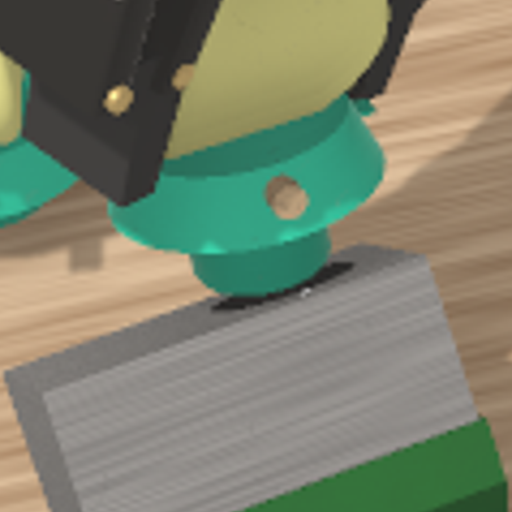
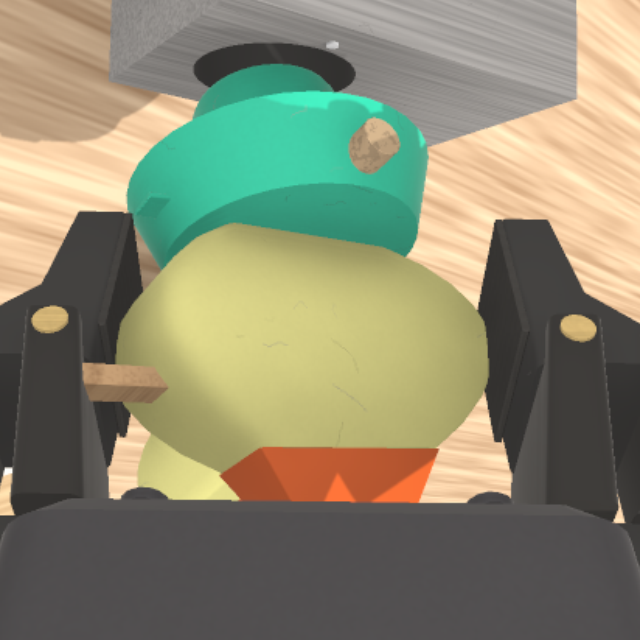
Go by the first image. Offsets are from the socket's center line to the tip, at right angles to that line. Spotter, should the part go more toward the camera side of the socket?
Yes
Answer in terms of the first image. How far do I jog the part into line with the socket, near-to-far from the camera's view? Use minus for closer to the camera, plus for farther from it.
-4.4 mm
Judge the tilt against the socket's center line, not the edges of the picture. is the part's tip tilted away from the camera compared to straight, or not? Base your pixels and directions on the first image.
yes
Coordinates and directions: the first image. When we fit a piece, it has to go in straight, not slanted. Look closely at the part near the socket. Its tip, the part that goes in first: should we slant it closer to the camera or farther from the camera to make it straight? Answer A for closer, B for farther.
A
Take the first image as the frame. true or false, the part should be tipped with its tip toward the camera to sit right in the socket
true
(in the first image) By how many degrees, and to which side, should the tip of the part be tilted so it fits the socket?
6° to the right
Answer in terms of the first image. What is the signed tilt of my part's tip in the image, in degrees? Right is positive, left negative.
-6°
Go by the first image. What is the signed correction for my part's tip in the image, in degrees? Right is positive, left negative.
6°
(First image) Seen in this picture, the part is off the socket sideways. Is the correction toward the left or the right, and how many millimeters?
Toward the right, 2.0 mm
